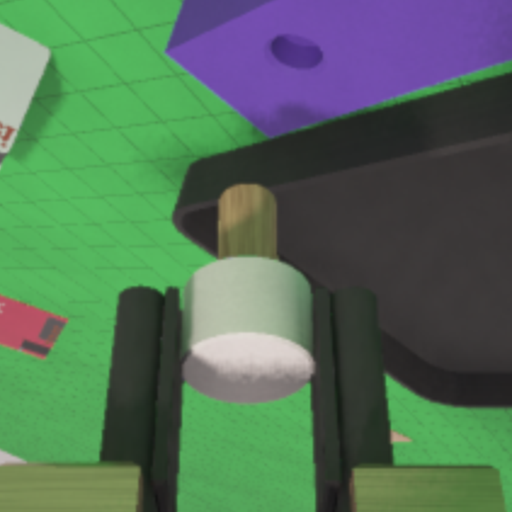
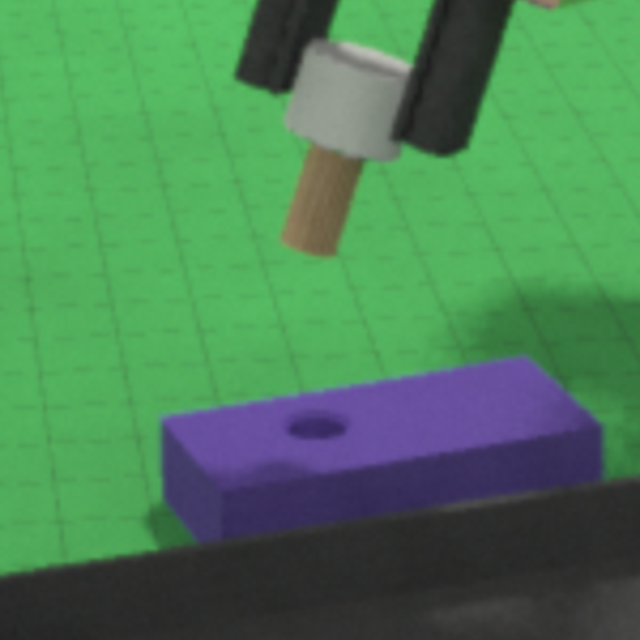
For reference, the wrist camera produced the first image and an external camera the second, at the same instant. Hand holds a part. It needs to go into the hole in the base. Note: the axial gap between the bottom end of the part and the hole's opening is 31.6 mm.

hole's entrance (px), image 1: (295, 56)
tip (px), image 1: (247, 203)
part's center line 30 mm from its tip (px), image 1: (247, 355)
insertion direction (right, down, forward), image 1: [0.25, -0.89, 0.39]
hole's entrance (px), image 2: (316, 424)
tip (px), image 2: (307, 247)
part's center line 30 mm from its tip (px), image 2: (361, 75)
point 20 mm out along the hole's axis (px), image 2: (314, 313)
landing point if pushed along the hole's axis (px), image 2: (311, 423)
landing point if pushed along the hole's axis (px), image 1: (290, 55)
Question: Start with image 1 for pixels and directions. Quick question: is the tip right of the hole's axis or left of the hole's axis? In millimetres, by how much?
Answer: left, 0.9 mm
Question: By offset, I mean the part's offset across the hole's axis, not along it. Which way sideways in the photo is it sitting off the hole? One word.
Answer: left
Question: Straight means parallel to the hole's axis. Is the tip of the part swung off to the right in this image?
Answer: No.
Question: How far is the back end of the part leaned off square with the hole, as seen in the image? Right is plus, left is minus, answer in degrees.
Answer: 12°
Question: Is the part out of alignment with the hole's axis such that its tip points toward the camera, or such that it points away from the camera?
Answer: away
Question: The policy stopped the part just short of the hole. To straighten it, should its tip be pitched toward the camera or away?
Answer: Its tip should be pitched toward the camera.
